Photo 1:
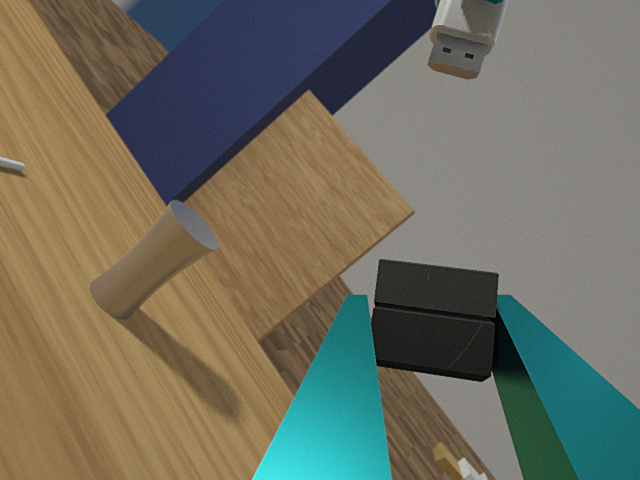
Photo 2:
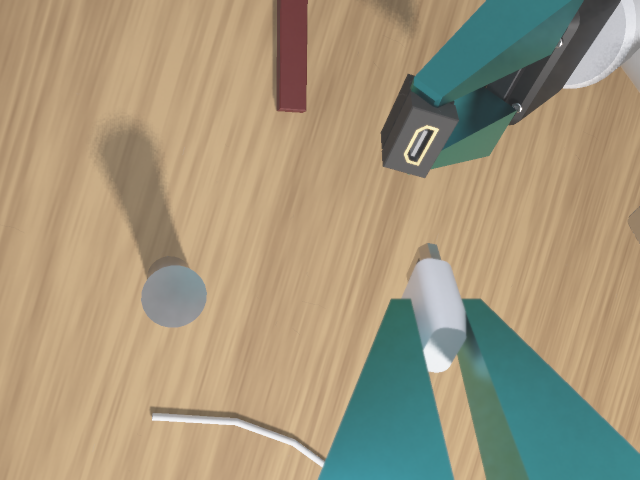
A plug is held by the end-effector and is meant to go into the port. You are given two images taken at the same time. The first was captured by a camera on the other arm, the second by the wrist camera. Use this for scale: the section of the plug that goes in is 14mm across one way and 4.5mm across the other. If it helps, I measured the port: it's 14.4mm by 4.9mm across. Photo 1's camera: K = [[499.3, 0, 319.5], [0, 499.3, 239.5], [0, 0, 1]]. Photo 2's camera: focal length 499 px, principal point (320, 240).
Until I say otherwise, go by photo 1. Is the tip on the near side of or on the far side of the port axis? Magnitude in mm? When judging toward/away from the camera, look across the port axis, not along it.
4.9 mm to the far side
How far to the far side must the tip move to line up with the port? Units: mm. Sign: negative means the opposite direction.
-4.9
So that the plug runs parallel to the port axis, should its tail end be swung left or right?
left
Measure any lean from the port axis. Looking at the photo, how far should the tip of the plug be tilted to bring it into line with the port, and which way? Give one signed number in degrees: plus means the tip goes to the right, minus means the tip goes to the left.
10°
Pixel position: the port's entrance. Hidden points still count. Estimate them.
(434, 271)
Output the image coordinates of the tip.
(452, 71)
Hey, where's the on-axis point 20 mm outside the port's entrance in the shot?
(442, 192)
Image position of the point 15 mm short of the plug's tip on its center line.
(466, 24)
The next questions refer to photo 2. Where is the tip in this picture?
(419, 262)
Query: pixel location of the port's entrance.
(419, 145)
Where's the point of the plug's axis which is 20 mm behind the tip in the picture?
(432, 314)
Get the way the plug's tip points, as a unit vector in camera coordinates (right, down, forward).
[0.01, -0.59, 0.80]
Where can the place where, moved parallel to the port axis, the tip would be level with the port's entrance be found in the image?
(405, 141)
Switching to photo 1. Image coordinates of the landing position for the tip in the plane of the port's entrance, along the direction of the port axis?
(431, 273)
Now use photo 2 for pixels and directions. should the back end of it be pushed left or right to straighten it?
left
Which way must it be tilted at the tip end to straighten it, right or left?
right
